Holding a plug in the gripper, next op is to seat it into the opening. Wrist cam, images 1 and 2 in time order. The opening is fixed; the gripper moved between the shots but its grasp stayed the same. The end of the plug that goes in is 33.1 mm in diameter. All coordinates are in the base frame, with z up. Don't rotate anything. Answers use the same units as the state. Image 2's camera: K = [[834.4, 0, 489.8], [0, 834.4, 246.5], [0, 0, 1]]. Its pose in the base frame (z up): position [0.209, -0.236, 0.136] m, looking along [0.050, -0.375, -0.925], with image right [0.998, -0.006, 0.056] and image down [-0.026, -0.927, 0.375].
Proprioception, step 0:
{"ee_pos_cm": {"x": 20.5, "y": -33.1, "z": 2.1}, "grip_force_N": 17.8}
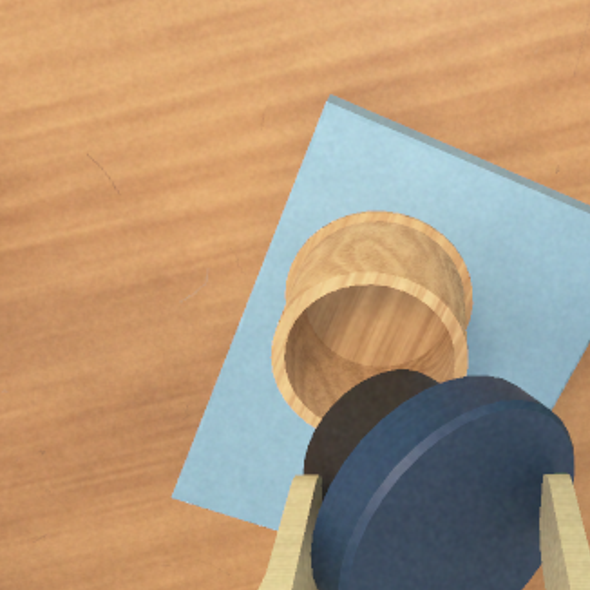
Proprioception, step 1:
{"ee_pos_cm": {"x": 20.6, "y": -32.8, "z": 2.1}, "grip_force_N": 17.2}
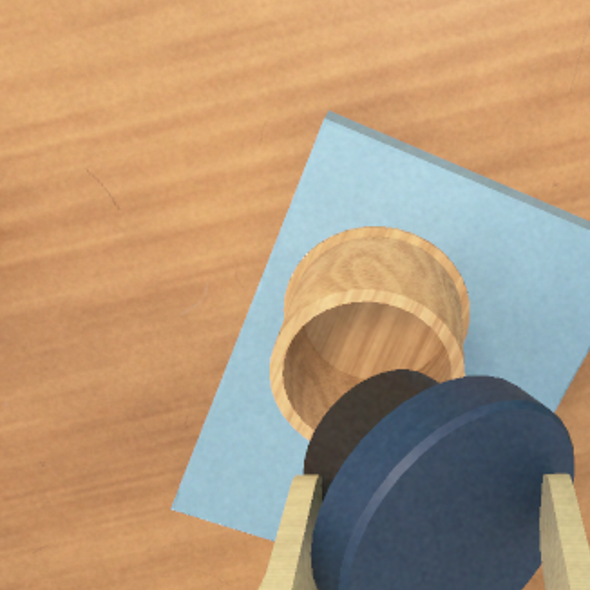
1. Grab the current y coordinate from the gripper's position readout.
-32.8 cm

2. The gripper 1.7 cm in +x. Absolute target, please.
{"x": 22.3, "y": -32.8, "z": 2.1}

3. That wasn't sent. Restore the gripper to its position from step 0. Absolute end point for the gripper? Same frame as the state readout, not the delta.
{"x": 20.5, "y": -33.1, "z": 2.1}
